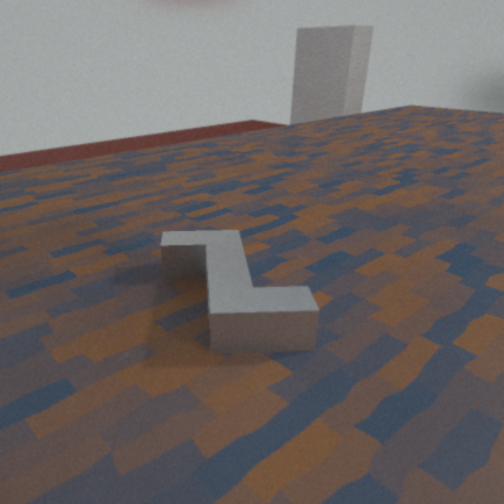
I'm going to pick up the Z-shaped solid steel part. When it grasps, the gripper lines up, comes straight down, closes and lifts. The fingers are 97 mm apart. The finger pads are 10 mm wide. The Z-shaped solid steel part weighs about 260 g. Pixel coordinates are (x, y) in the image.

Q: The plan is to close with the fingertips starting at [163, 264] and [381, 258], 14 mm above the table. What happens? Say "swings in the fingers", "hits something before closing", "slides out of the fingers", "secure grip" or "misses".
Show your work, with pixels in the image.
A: Way in: clear.
The fingers overlap it by 3 mm from their tips.
Width at the pads: 16 mm
Once gripped, the pads press on it head-on.
Weight: about 260 g
Center of mass: [226, 281], 8 mm horizontally from the middle of where it's gripped
The pads can hold that.
Answer: secure grip
